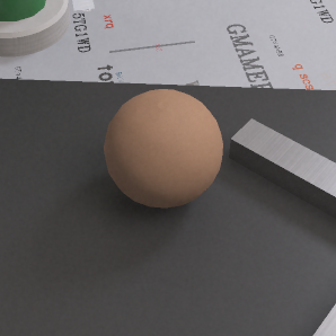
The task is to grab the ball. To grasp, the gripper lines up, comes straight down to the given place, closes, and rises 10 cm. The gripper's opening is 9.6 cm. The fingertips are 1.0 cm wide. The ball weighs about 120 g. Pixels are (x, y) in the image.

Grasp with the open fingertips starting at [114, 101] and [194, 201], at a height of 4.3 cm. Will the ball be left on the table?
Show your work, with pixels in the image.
Way in: clear.
The fingers overlap it by 3.0 cm from their tips.
Width at the pads: 7.0 cm
Once gripped, the pads press on it about 10° from head-on.
Weight: about 120 g
Center of mass: [163, 148], 0.9 cm horizontally from the middle of where it's gripped
The pads can hold that.
Answer: No.
